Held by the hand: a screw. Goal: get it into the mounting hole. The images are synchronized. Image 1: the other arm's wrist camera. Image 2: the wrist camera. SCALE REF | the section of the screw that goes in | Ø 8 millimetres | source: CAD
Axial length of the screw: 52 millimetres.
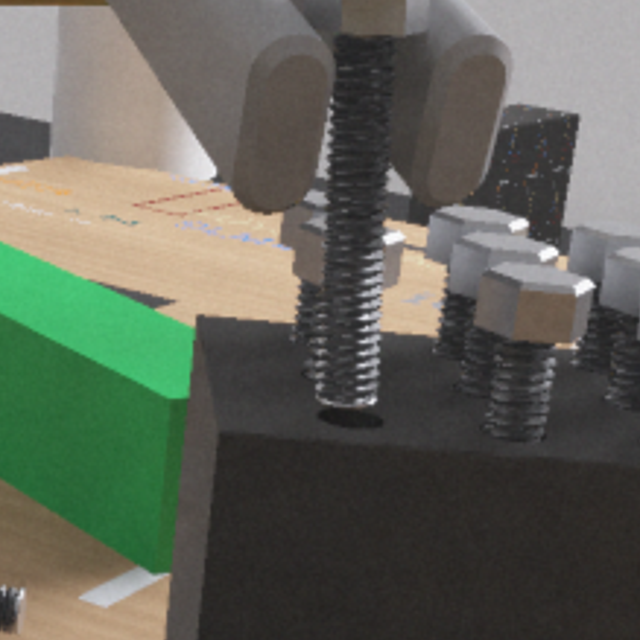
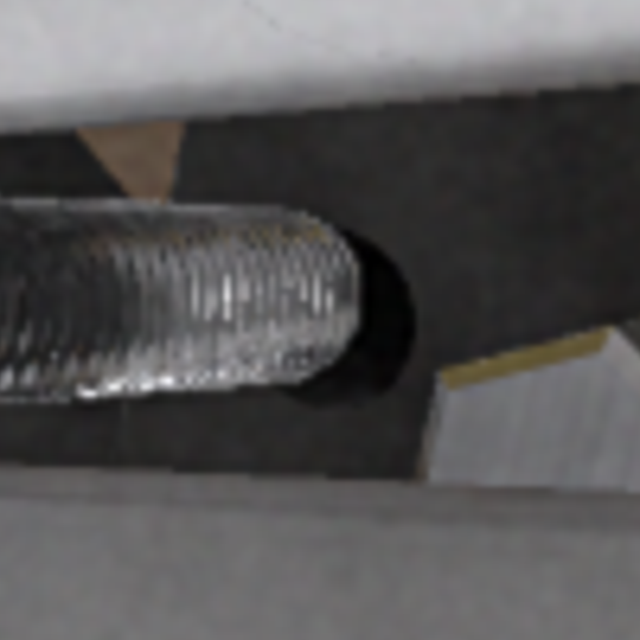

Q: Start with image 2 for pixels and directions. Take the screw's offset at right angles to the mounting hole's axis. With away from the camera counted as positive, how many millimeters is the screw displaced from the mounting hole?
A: 1 mm

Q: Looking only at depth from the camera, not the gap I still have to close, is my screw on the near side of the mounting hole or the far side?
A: It's on the far side.

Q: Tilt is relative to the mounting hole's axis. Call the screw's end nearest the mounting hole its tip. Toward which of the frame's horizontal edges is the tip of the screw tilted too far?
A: Toward the bottom edge

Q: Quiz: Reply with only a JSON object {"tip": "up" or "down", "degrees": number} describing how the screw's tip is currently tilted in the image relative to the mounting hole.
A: {"tip": "down", "degrees": 4}

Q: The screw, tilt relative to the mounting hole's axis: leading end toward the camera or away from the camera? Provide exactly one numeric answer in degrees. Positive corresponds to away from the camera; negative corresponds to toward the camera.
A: +1

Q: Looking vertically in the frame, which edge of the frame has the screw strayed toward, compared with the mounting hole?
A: The top edge

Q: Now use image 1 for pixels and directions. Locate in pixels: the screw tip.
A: (345, 400)

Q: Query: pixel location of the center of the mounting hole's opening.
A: (350, 418)

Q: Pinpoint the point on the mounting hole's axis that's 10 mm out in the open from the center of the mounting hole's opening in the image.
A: (360, 341)

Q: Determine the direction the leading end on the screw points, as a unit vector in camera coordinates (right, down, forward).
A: [-0.05, 0.93, 0.37]

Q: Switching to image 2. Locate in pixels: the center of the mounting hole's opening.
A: (330, 319)

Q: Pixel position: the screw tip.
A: (286, 294)

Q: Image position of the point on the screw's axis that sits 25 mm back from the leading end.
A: (16, 299)

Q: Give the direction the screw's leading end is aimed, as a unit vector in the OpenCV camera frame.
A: [0.50, 0.00, 0.87]

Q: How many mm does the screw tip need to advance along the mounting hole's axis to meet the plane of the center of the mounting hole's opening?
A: 3 mm

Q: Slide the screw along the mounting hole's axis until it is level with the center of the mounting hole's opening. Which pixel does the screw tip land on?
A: (310, 289)

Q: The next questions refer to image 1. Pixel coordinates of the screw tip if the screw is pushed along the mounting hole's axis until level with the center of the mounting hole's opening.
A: (343, 421)
